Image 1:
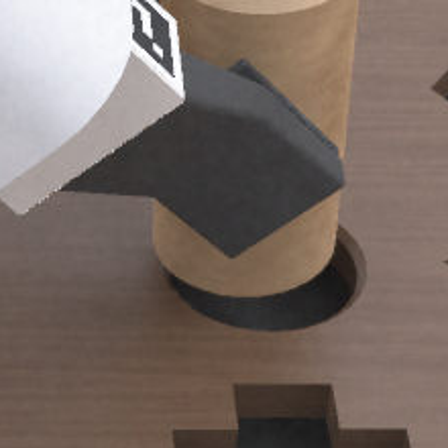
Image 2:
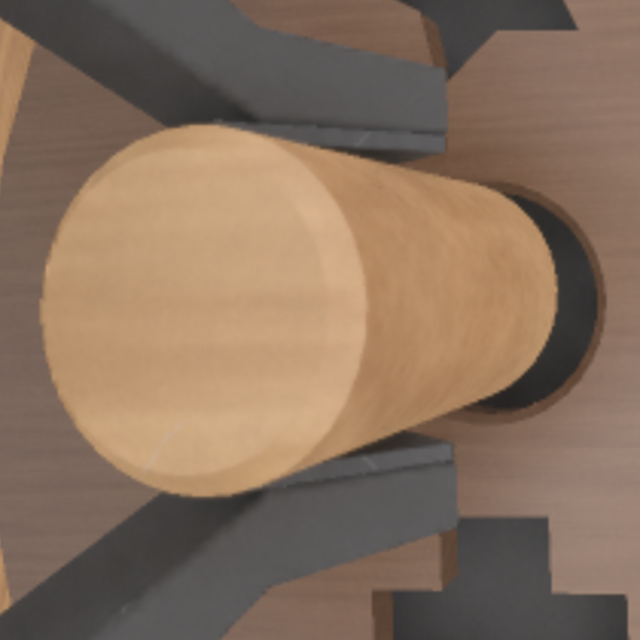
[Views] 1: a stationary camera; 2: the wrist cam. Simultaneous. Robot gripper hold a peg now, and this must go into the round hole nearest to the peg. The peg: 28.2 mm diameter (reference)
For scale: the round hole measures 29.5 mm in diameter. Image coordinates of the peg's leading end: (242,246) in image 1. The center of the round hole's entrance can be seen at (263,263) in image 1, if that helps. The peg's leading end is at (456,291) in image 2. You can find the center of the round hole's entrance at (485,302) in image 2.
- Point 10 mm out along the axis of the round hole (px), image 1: (270,213)
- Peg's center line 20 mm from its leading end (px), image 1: (249,146)
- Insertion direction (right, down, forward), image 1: [0.04, 0.70, 0.72]
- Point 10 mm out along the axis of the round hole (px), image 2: (461,305)
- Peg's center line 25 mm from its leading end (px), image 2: (370,297)
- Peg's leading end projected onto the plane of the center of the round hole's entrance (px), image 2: (461,291)
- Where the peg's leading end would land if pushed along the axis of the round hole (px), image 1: (241,256)
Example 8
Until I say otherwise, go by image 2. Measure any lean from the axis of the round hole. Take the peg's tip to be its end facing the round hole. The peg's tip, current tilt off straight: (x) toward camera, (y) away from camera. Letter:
x
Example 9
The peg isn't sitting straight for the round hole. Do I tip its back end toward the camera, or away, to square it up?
Toward
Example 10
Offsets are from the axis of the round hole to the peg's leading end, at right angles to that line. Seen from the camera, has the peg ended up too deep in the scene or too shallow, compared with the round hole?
Too deep
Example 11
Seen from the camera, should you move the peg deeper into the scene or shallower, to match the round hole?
Shallower
